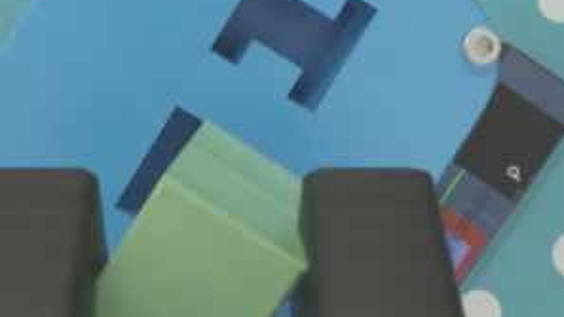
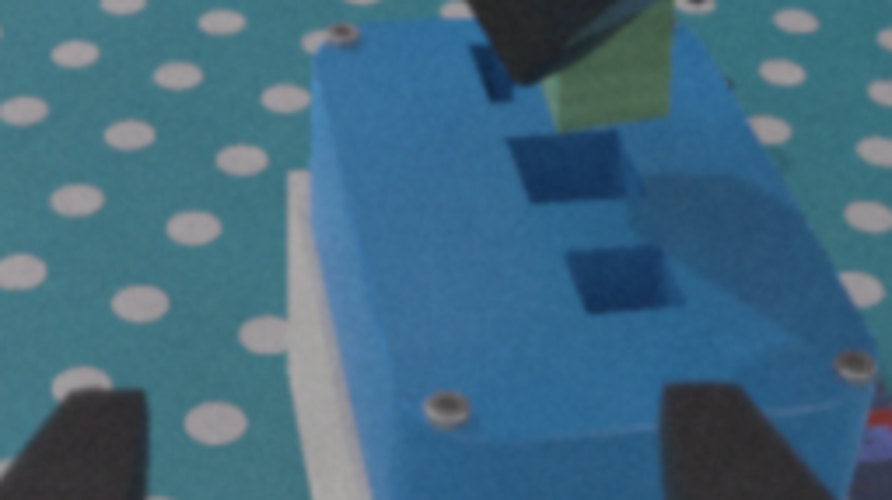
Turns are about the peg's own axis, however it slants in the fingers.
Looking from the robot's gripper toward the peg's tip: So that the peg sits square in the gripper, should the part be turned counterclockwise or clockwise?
counterclockwise
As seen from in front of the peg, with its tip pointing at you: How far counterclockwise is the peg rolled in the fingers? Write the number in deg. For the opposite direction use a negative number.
32
